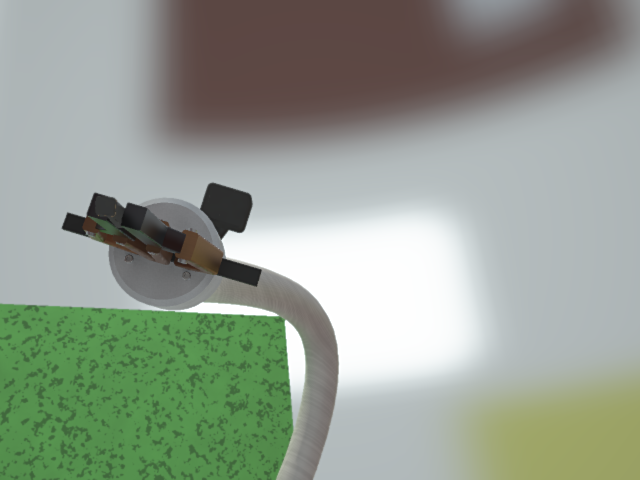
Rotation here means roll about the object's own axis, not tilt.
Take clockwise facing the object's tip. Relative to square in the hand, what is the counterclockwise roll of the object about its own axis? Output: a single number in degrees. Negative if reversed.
13
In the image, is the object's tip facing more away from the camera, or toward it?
toward
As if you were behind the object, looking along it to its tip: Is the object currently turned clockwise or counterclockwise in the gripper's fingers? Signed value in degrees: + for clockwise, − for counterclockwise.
13
